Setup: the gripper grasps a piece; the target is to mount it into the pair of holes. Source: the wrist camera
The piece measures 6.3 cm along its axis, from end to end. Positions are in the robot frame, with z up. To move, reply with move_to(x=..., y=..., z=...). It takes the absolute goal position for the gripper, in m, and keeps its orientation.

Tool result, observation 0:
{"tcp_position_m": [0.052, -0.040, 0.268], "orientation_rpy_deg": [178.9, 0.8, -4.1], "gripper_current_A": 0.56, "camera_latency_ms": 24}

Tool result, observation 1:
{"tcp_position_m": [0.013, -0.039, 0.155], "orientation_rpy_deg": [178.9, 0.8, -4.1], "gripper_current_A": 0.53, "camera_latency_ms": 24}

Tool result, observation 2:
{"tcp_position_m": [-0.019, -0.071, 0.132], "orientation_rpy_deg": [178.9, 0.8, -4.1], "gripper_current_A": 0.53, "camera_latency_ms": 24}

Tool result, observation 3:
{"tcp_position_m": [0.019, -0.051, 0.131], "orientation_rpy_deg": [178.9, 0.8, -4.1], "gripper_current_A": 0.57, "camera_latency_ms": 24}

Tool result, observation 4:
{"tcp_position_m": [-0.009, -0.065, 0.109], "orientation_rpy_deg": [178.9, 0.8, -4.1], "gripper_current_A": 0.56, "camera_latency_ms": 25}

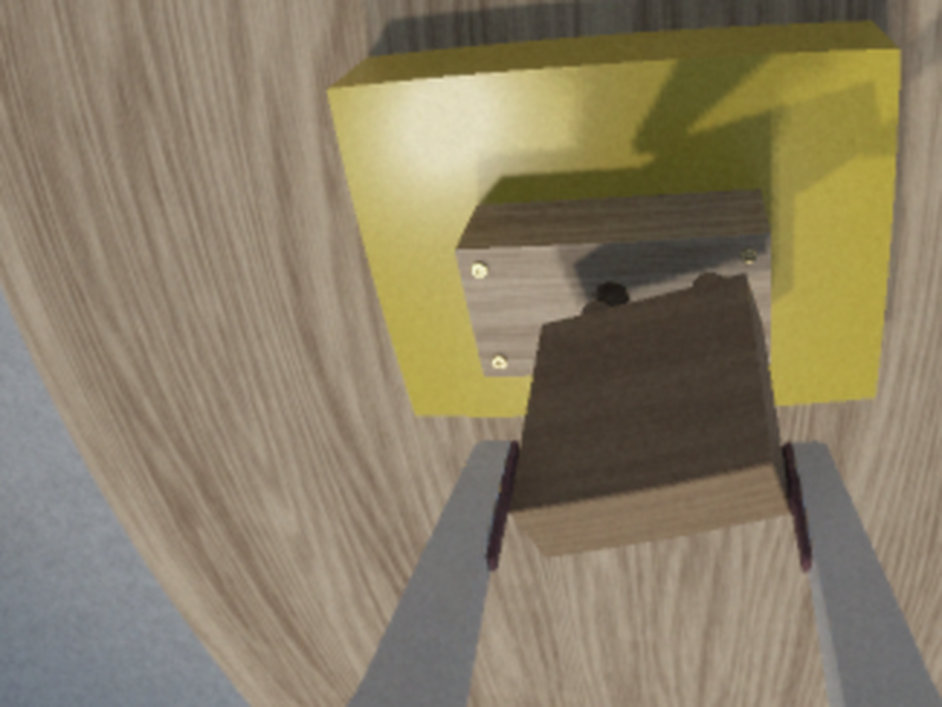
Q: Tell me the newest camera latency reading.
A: 25 ms

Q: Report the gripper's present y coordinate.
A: -0.065 m

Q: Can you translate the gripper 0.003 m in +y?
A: move_to(x=-0.009, y=-0.062, z=0.109)

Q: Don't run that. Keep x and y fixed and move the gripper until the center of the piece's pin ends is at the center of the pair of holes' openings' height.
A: move_to(x=-0.009, y=-0.065, z=0.103)
